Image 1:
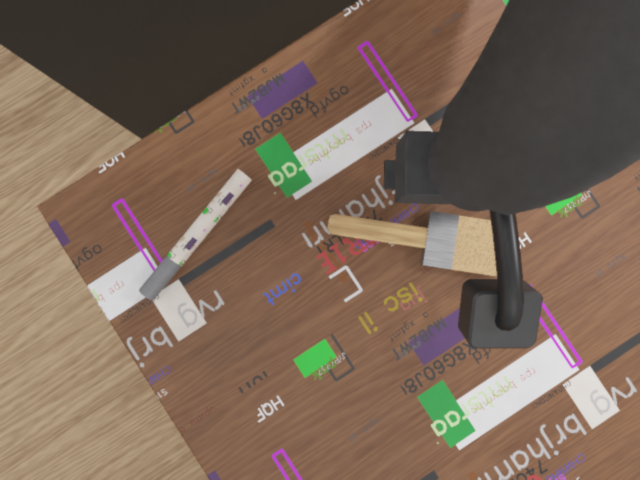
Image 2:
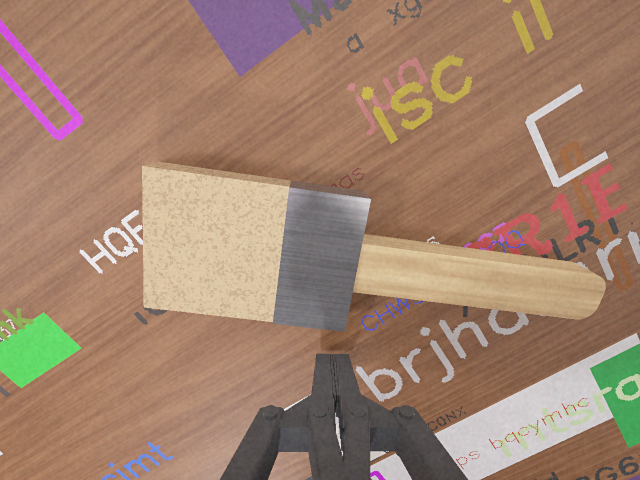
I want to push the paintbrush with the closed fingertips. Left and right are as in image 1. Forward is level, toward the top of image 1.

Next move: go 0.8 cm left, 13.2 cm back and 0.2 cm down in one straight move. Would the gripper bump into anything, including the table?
Yes.
